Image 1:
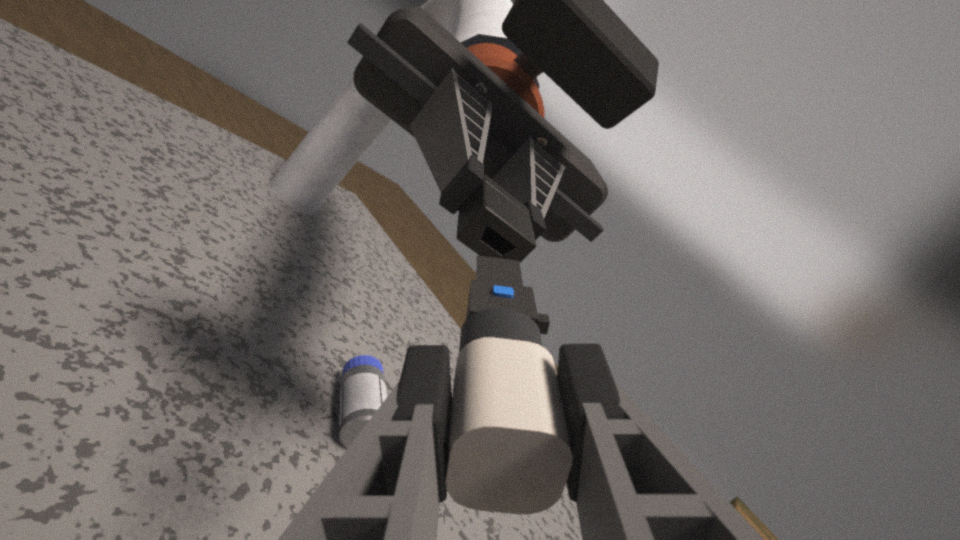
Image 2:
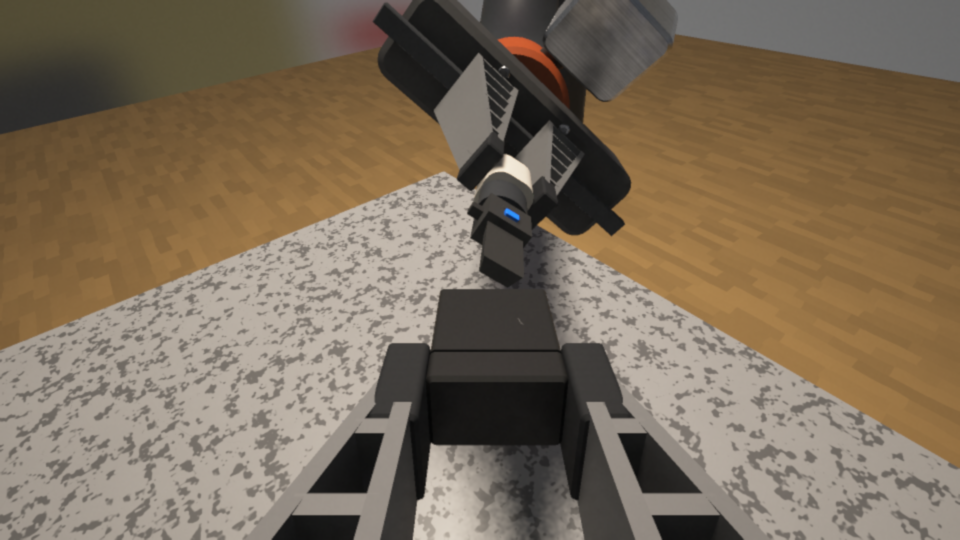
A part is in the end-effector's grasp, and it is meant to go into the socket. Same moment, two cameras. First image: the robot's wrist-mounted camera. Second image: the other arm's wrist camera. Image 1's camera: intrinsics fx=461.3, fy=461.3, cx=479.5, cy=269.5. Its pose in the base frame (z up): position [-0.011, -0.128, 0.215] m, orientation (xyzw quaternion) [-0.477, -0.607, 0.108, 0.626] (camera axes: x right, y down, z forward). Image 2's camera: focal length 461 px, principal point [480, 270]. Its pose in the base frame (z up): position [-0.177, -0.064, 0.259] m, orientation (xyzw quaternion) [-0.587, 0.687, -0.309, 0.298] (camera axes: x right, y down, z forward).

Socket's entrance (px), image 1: [496, 242]
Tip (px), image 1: [496, 265]
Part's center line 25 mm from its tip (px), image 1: [499, 323]
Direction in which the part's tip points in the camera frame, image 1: [0.01, -0.44, 0.90]
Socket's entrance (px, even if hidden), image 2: [492, 317]
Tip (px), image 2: [498, 273]
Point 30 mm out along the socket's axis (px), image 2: [489, 249]
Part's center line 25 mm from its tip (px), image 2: [501, 223]
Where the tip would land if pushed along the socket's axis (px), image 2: [501, 311]
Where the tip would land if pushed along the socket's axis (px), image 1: [494, 235]
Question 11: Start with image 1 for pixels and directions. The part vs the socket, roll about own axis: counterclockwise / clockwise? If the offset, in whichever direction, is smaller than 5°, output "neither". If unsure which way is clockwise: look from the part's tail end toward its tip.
Counterclockwise
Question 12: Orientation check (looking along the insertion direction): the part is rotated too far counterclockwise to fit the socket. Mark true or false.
True
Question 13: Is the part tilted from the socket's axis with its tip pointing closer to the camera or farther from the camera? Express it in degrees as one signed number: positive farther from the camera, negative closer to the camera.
5
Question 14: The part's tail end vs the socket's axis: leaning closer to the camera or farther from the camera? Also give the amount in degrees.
5° closer
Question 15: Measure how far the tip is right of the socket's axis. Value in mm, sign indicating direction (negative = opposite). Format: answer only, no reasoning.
-0.3
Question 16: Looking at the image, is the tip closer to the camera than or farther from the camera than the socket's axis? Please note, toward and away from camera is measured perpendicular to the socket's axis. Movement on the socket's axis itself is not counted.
Closer
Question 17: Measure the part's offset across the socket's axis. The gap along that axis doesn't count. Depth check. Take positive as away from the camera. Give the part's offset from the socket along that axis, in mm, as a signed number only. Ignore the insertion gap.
-2.1
